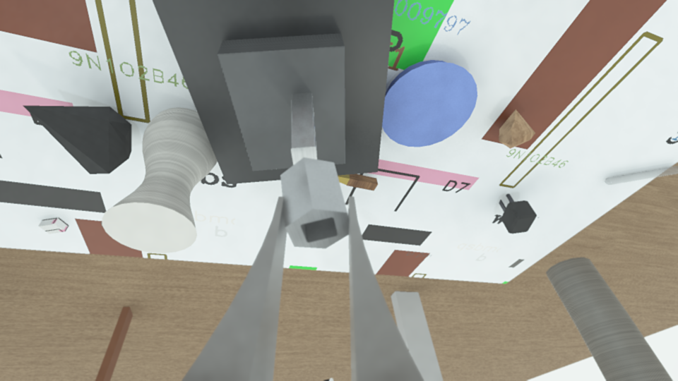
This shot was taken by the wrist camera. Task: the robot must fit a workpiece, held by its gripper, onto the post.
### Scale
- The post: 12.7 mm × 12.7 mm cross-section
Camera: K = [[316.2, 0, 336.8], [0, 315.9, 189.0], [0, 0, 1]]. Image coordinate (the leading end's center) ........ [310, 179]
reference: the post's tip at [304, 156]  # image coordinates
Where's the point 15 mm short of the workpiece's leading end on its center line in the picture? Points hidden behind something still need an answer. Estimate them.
[314, 203]
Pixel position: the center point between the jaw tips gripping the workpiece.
[317, 206]
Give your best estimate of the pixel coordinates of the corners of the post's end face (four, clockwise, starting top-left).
[290, 148], [315, 146], [317, 165], [293, 166]
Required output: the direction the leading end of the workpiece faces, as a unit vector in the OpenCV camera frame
[-0.18, -0.72, 0.67]
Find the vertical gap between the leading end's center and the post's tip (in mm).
22.0
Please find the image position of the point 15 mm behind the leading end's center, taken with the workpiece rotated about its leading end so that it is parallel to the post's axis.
[311, 204]
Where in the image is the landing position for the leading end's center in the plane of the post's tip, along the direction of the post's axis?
[308, 148]
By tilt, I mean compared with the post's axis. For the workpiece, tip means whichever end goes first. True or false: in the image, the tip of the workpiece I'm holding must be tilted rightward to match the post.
True
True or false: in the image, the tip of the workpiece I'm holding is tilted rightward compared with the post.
False
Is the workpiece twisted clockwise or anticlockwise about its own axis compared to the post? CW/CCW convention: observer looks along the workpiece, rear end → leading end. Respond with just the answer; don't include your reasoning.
anticlockwise
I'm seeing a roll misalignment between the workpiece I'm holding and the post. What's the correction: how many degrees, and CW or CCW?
7° CW
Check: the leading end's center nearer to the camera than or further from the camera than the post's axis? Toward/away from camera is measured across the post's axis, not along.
nearer
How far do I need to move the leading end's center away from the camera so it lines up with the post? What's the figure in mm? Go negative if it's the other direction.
+5.5
